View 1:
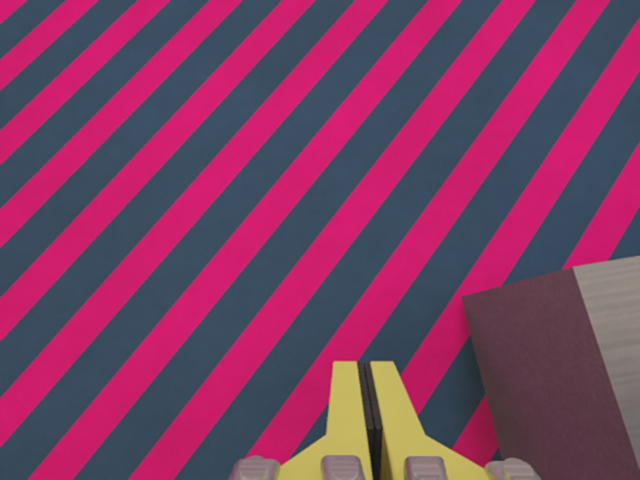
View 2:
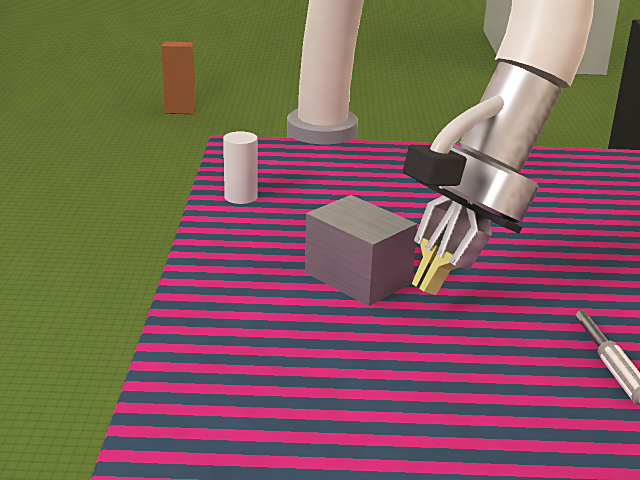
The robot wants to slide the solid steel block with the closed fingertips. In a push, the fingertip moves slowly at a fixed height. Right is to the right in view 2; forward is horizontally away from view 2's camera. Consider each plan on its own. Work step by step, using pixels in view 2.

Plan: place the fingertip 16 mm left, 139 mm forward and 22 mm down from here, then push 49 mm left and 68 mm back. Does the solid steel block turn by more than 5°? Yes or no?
Center of mass: [359, 248]
Path: [391, 236] to [343, 268]
Looking along the push, its line passes 15 mm right of the center of mass.
Pushing on the right turns it counterclockwise.
Answer: Yes

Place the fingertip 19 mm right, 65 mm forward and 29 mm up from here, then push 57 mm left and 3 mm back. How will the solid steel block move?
Center of mass: [359, 248]
Path: [440, 224] to [377, 223]
Looking along the push, its line passes 2 mm left of the center of mass.
The fingertip meets that side 42° from head-on, so it slides along it, and the force ends up left of the center of mass.
That turns it clockwise.
Answer: It slides, and turns clockwise by about 10° (seen from above).

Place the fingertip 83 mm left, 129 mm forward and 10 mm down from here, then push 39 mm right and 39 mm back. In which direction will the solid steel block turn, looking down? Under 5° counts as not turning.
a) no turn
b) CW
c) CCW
Center of mass: [359, 248]
Path: [324, 227] to [366, 247]
Looking along the push, its line passes 24 mm left of the center of mass.
Pushing on the left turns it clockwise.
Answer: b

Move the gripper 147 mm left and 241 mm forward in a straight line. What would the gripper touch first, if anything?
Path of the gripper's tip: [423, 289] to [264, 170]
Height above the table: 27 mm to 27 mm
After 19 mm, a finger hits the solid steel block at [401, 230].
Answer: The solid steel block
